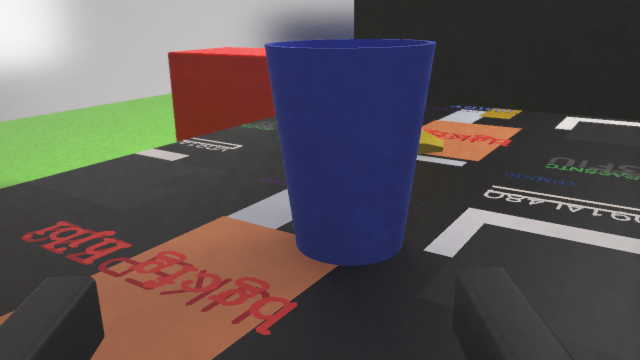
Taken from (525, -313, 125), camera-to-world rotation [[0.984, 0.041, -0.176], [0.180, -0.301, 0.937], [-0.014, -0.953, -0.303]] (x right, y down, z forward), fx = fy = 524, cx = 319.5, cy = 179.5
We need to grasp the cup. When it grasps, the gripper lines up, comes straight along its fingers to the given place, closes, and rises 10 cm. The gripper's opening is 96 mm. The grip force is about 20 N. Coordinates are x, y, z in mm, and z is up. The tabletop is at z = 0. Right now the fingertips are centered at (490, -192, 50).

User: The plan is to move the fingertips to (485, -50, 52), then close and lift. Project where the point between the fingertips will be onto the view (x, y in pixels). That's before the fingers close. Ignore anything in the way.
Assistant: (335, 159)

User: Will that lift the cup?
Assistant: Yes
